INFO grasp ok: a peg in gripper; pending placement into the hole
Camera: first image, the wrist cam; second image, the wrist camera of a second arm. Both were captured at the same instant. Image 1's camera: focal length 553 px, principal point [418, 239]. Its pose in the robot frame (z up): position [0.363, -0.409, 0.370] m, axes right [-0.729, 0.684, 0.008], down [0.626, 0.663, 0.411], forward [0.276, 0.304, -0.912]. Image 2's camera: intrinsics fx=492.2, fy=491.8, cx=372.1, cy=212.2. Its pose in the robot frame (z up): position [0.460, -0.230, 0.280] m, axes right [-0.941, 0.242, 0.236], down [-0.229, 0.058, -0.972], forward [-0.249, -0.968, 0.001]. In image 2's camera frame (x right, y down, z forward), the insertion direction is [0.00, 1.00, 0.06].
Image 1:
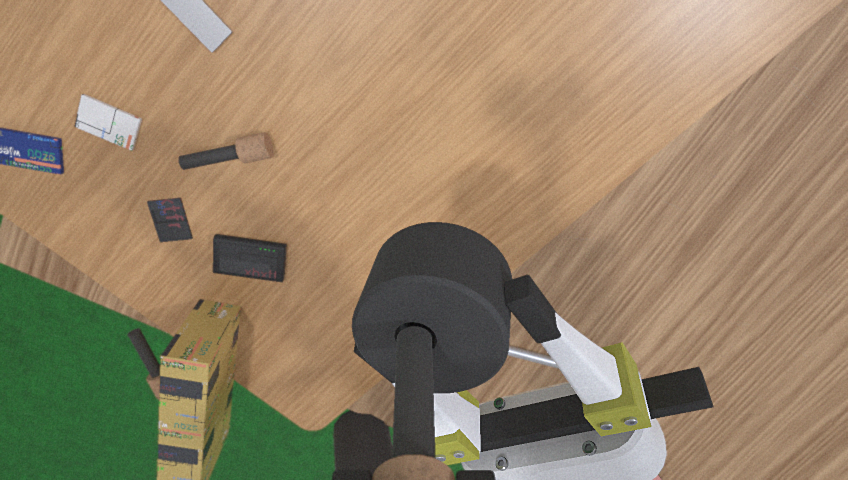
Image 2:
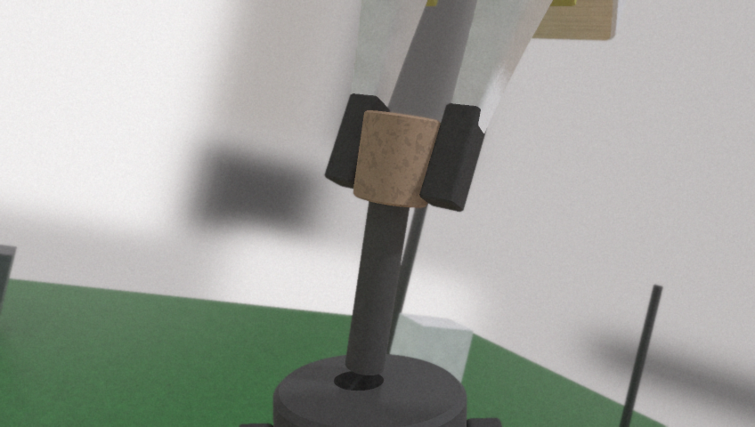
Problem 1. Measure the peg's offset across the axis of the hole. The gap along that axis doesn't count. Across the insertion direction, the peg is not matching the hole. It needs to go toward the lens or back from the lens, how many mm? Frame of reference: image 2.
Toward the lens, 2 mm.

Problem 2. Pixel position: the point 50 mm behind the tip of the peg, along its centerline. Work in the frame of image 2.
[395, 163]

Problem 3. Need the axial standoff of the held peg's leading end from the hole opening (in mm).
3 mm

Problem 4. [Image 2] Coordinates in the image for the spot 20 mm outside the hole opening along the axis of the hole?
[358, 298]

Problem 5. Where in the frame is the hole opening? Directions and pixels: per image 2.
[358, 380]

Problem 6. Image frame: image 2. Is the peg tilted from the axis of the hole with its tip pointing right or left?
left

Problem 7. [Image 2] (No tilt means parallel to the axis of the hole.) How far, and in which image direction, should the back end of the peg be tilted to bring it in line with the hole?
8.4° to the left

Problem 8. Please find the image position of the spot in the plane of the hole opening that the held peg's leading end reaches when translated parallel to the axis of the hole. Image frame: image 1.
[416, 332]

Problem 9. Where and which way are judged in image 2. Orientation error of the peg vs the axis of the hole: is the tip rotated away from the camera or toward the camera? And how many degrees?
away, 5.6 degrees

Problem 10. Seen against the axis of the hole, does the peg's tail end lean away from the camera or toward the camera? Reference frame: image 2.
toward

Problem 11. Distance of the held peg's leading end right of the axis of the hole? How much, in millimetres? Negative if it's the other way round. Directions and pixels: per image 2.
1

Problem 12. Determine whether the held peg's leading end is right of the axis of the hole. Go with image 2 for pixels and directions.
yes

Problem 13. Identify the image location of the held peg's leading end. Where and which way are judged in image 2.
[364, 365]

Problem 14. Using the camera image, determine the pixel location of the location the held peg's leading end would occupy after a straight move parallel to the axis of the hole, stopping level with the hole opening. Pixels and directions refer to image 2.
[364, 376]

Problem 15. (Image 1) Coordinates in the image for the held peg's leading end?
[414, 339]

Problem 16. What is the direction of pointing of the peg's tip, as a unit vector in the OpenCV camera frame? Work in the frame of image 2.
[-0.15, 0.98, 0.15]

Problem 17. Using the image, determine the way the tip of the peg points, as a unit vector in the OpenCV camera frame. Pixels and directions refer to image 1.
[0.00, -0.57, 0.82]

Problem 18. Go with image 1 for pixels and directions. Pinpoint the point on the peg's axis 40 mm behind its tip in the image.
[413, 472]

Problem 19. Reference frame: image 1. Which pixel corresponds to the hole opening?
[415, 338]

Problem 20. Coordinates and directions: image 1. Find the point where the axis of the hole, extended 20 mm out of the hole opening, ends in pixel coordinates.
[401, 393]

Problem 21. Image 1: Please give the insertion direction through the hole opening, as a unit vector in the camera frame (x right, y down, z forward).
[0.17, -0.55, 0.81]

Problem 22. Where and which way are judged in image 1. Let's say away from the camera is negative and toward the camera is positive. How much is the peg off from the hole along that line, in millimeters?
+2 mm

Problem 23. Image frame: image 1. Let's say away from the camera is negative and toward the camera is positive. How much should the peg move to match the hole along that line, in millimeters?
-2 mm
